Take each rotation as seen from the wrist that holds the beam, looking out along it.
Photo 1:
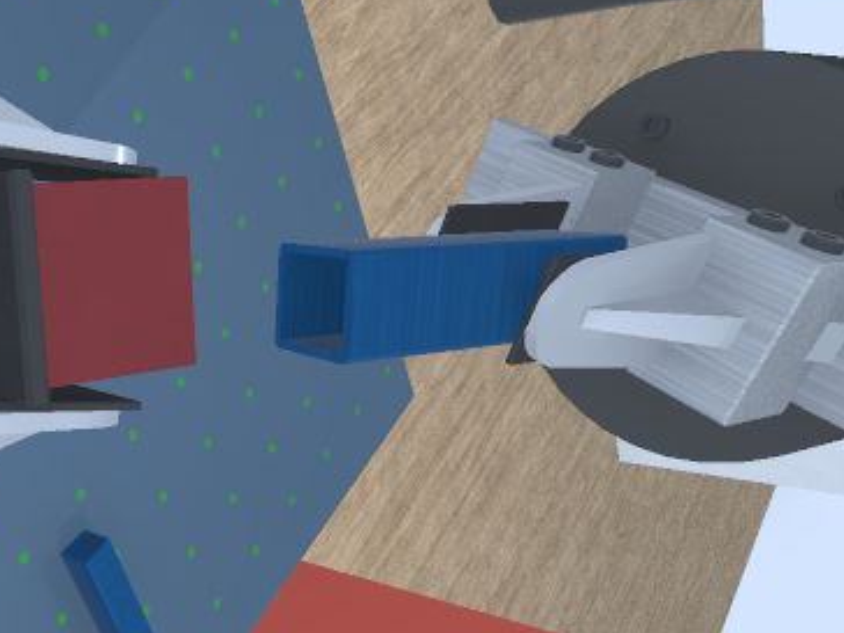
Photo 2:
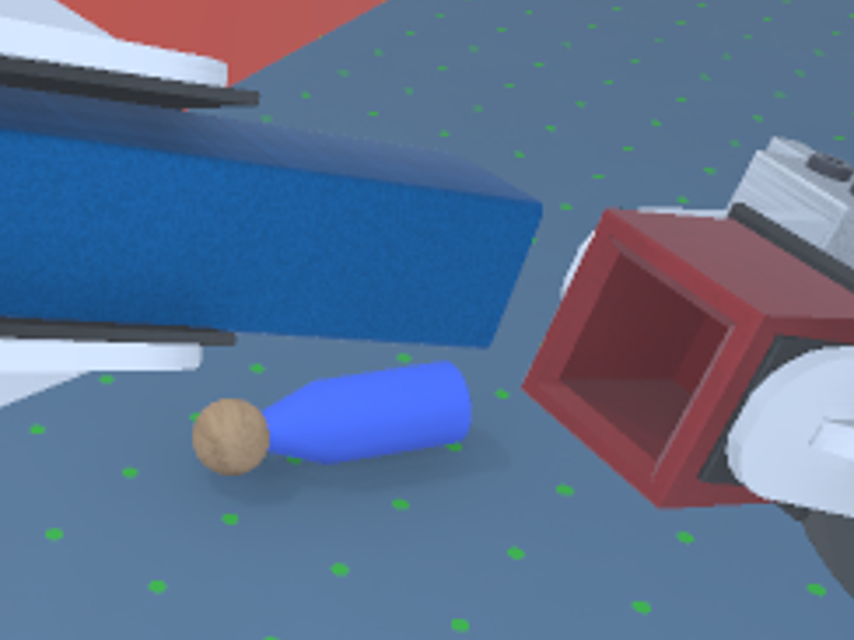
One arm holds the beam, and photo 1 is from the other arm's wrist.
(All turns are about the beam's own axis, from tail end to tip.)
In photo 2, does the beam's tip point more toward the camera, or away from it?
away
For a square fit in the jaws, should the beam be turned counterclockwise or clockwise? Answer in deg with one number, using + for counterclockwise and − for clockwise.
+19
